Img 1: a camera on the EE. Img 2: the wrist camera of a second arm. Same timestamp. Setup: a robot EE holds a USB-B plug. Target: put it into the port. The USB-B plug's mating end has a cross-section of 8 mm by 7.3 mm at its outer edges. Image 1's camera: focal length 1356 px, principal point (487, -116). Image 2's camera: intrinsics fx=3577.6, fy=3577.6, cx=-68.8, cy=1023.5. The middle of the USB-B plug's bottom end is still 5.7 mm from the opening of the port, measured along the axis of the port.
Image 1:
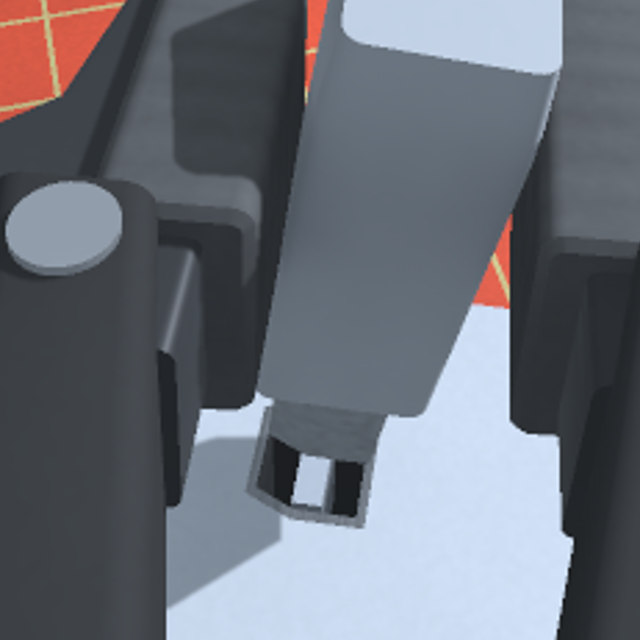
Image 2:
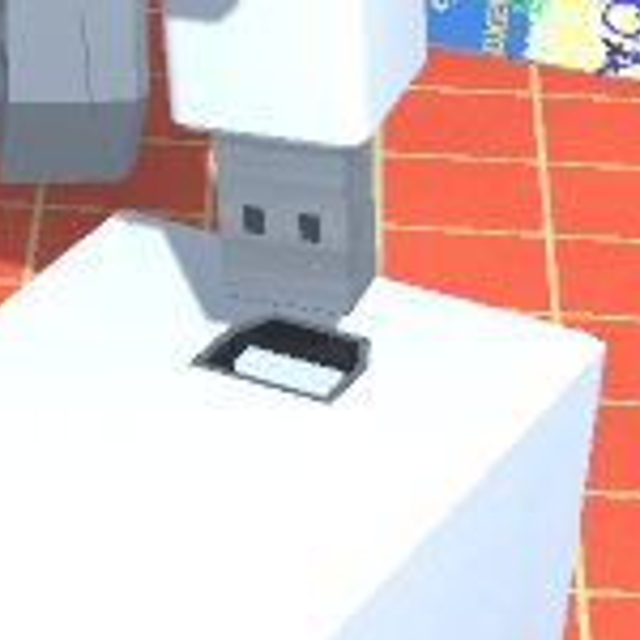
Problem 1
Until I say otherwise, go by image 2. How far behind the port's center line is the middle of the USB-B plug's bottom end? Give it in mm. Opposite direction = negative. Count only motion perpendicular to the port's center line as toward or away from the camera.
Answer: -1
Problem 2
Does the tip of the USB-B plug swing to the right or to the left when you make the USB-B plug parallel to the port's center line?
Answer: left
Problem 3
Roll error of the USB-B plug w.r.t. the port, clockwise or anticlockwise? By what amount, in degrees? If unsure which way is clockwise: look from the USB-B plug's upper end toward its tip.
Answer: 4 deg anticlockwise
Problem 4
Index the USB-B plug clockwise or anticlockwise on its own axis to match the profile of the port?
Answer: clockwise
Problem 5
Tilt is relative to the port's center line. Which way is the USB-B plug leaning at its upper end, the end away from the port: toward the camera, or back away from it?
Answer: Toward the camera
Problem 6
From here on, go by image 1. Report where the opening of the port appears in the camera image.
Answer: (314, 456)
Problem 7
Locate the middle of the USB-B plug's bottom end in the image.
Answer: (324, 402)
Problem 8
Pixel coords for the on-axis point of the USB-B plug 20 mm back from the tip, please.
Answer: (368, 260)
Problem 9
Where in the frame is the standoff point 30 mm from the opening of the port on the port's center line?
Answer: (320, 198)
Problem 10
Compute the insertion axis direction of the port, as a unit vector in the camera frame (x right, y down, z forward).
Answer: [-0.09, 0.78, 0.62]
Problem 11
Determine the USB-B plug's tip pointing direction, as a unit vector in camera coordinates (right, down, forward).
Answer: [-0.22, 0.70, 0.68]
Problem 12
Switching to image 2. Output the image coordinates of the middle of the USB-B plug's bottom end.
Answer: (310, 276)
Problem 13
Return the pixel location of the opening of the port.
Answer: (290, 355)
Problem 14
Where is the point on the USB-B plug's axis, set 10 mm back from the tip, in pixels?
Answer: (301, 126)
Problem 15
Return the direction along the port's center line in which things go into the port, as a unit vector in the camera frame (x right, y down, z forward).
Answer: [-0.02, 0.78, 0.62]
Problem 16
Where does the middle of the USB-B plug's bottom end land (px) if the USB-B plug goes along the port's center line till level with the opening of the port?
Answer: (302, 361)
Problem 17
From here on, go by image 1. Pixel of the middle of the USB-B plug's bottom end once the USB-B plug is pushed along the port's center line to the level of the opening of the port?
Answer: (322, 444)
